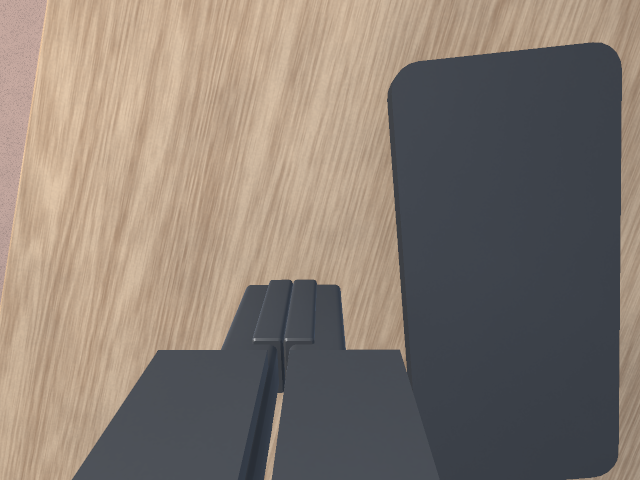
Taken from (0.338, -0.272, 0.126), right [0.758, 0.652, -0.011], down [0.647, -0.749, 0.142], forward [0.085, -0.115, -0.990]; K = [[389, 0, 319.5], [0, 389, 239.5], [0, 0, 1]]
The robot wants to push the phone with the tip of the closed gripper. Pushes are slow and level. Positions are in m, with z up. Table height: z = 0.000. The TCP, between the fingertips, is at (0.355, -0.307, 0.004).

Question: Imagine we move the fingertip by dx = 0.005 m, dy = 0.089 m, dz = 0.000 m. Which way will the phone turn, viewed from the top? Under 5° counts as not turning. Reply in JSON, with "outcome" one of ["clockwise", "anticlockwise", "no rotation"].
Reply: {"outcome": "clockwise"}
